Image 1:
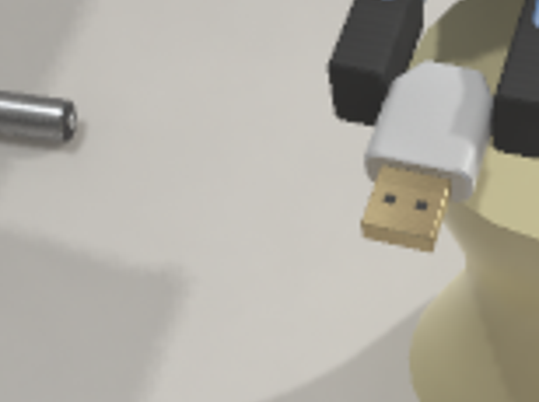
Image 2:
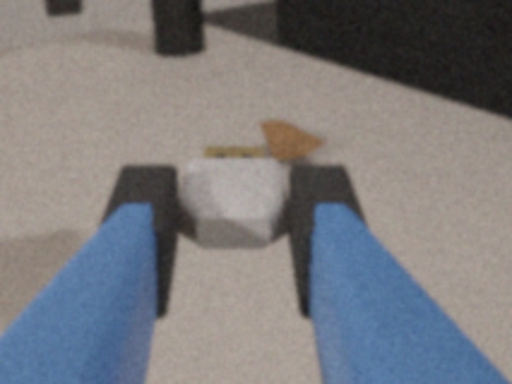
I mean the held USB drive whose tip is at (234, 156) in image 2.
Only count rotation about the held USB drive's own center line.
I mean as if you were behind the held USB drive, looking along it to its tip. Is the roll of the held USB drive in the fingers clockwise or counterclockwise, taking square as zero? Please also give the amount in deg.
0.0 degrees
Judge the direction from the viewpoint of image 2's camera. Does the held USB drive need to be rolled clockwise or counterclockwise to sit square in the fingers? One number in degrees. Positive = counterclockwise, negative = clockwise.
0.0
